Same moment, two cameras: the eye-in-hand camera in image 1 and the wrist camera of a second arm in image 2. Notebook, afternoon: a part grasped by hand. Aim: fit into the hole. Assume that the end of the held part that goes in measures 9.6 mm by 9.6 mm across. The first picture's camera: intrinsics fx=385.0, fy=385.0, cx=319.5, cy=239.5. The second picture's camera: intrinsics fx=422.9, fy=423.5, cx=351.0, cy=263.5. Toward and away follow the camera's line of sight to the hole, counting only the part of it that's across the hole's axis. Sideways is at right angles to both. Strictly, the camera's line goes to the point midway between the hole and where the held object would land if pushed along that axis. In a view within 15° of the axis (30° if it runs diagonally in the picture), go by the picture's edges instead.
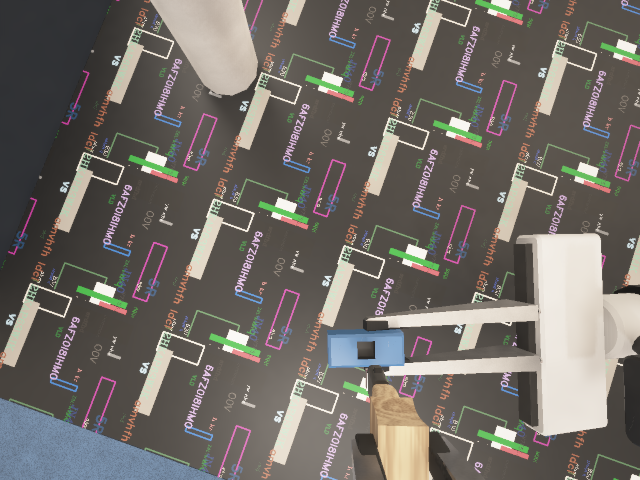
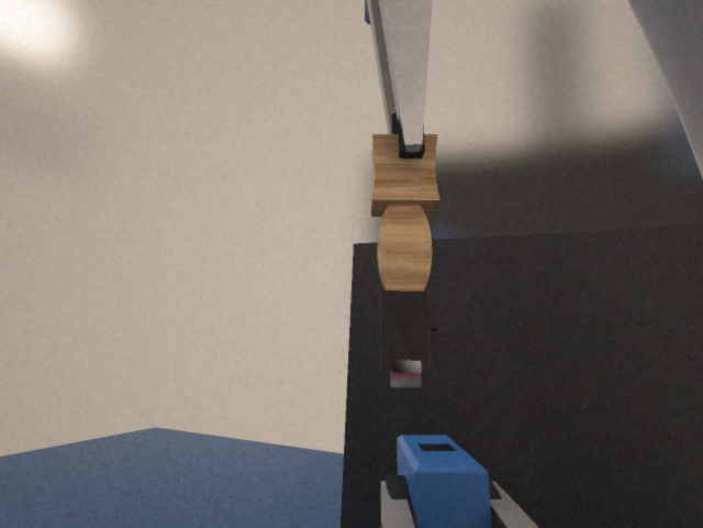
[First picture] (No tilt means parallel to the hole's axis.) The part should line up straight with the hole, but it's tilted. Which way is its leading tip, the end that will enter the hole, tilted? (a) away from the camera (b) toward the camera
a
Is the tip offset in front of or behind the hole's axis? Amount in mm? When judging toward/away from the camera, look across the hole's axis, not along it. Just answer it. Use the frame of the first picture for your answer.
9.8 mm behind
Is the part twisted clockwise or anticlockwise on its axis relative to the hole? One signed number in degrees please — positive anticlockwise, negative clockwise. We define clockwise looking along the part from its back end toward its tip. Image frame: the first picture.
-2
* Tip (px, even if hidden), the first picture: (373, 377)
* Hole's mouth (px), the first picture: (366, 350)
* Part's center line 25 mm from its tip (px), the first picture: (379, 392)
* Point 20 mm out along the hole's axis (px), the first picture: (370, 359)
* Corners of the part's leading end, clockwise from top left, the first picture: (365, 368), (382, 369), (382, 385), (365, 385)
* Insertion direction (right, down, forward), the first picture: [-0.01, 0.02, 1.00]
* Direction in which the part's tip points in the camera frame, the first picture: [0.03, 0.04, 1.00]
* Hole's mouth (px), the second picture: (436, 447)
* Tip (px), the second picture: (405, 387)
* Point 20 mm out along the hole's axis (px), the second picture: (433, 384)
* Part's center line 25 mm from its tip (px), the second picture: (404, 313)
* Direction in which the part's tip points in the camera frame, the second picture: [-0.02, 0.97, -0.25]
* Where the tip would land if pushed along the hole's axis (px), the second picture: (406, 448)
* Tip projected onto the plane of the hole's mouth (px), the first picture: (369, 366)
